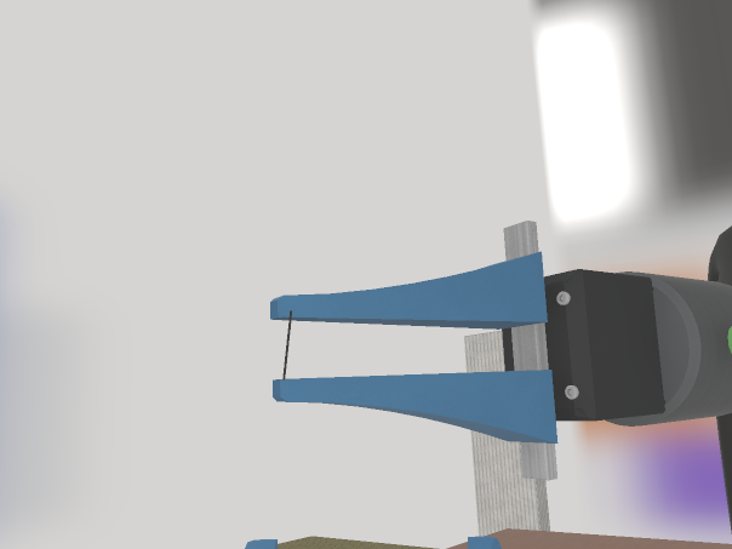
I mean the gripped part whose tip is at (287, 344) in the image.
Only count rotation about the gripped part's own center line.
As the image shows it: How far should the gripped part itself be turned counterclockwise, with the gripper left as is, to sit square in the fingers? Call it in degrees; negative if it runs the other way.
8
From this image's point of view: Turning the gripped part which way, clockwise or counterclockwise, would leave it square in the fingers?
Counterclockwise
